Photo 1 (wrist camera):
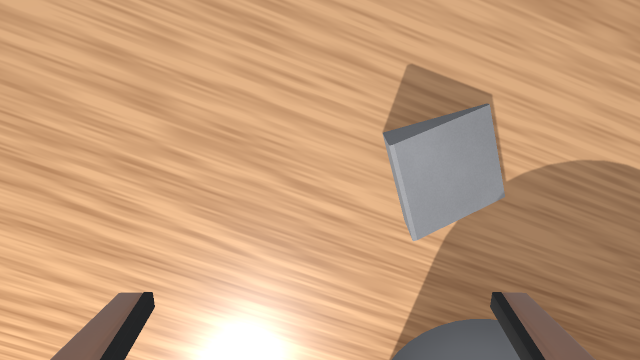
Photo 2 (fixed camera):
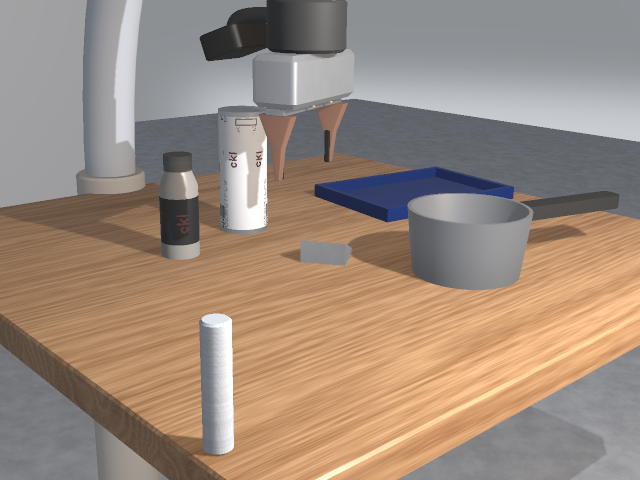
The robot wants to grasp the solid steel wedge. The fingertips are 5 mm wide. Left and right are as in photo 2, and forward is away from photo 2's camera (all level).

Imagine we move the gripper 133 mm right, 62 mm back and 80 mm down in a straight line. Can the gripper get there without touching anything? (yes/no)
no
